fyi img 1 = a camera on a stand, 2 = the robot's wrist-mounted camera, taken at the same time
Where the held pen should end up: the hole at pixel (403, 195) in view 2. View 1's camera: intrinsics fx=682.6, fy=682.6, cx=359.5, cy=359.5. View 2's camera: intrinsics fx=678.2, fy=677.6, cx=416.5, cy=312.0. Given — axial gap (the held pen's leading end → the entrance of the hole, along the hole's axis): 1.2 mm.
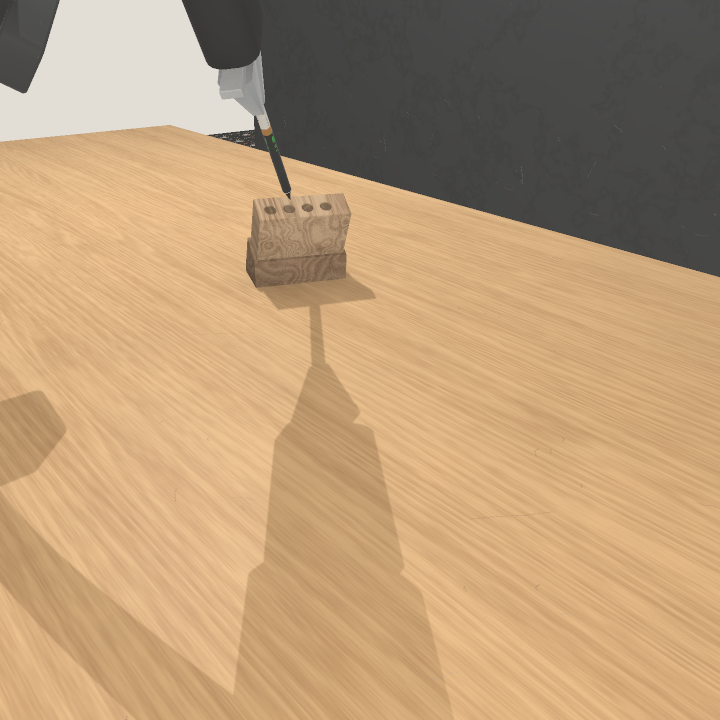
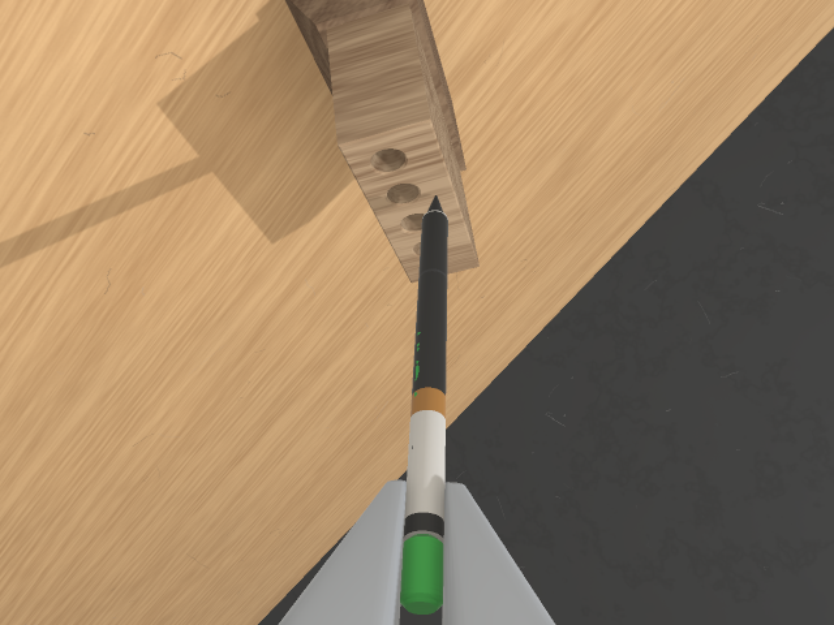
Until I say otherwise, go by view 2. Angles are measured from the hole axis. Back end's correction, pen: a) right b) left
a
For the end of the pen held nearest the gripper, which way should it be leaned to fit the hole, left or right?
right
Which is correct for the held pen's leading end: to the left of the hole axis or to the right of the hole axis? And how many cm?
right, 0.9 cm
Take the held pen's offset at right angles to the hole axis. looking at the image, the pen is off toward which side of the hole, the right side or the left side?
the right side
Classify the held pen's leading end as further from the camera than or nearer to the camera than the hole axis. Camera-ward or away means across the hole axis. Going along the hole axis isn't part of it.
further
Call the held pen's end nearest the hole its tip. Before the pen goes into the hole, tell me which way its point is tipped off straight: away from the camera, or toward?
Away
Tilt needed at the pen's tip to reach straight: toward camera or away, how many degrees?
Toward, 19°
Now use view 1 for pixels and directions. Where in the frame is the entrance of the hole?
[289, 208]
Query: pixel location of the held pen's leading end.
[290, 199]
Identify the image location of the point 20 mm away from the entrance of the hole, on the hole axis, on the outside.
[291, 188]
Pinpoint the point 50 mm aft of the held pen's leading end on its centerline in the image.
[275, 155]
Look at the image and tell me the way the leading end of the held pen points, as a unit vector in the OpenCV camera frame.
[0.13, 0.43, 0.89]
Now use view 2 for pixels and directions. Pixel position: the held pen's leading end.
[435, 196]
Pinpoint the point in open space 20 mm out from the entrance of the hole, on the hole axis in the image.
[412, 253]
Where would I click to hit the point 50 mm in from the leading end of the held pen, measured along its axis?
[431, 320]
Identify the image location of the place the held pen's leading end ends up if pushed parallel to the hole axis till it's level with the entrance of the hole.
[435, 192]
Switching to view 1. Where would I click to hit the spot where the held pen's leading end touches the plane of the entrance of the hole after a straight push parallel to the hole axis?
[290, 200]
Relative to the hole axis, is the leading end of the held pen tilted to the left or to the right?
right
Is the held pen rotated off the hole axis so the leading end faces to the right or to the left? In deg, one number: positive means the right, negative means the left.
17
